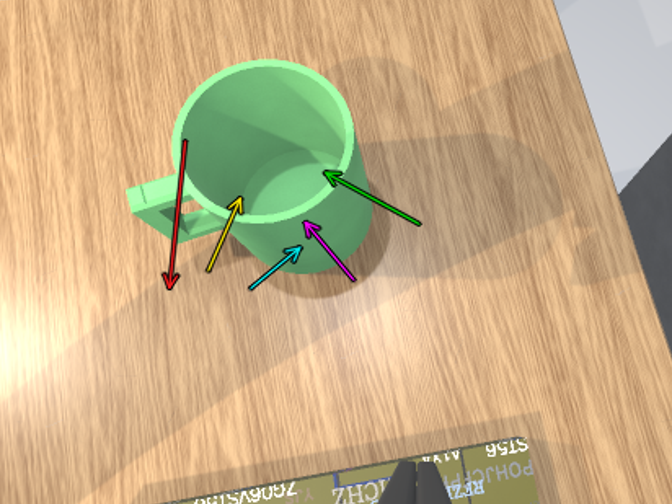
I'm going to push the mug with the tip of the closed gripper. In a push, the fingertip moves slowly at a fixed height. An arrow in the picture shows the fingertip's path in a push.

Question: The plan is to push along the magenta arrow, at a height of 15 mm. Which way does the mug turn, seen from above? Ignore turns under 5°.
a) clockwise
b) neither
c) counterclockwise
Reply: b
